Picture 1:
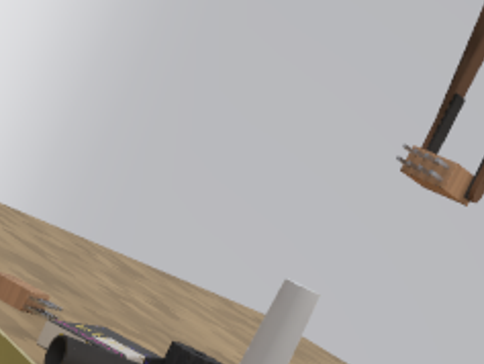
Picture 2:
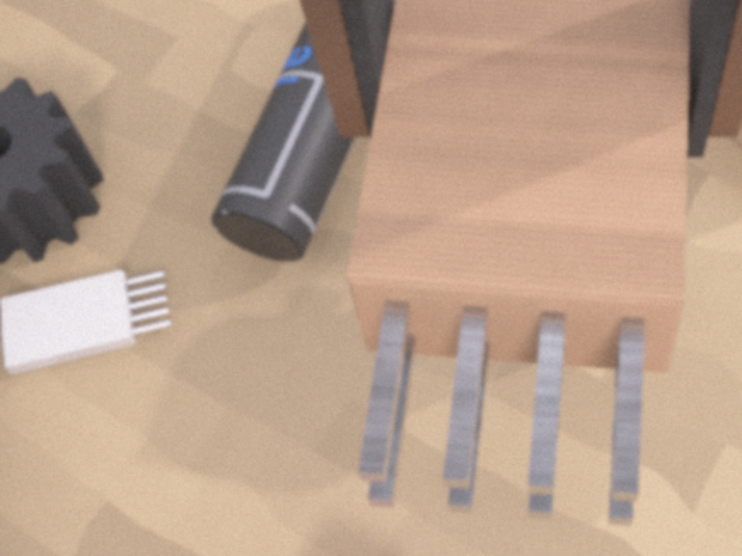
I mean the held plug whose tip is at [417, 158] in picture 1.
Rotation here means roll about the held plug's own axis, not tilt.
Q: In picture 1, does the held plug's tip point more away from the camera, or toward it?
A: toward

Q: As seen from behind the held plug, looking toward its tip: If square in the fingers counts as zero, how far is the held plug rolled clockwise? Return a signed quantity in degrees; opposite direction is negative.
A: 0
